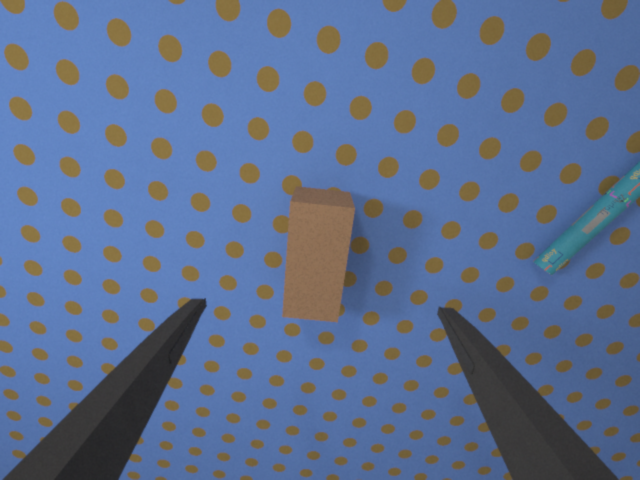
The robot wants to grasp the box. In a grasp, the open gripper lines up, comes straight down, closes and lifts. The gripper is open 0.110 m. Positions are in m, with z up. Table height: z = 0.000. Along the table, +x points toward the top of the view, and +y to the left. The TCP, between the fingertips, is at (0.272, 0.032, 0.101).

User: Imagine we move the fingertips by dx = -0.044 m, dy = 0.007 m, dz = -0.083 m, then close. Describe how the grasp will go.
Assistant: It's held firmly, and lifts cleanly.
